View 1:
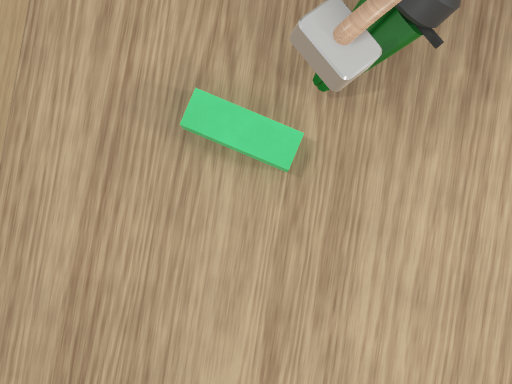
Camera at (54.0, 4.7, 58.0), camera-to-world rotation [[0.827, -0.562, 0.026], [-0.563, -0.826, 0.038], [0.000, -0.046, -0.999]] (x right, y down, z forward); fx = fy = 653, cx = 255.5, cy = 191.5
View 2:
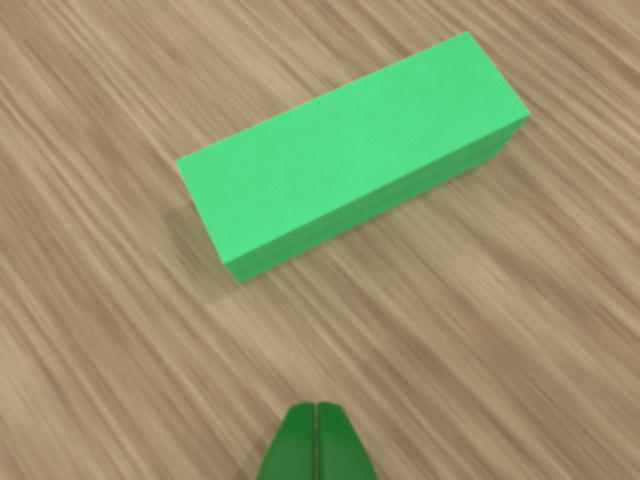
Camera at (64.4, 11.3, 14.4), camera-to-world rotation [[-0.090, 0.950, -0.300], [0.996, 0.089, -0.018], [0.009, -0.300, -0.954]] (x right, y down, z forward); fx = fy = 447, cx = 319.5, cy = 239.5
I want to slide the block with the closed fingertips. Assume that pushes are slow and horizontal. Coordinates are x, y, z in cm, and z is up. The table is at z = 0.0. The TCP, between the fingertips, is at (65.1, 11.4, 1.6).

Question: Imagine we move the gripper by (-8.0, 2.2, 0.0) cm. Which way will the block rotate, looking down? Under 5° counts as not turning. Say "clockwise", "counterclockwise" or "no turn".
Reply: counterclockwise

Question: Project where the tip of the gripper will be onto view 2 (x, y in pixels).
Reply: (406, 151)

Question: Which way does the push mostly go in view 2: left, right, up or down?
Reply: up

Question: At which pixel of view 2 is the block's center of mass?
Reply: (353, 158)

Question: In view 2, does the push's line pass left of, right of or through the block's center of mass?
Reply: Right of it
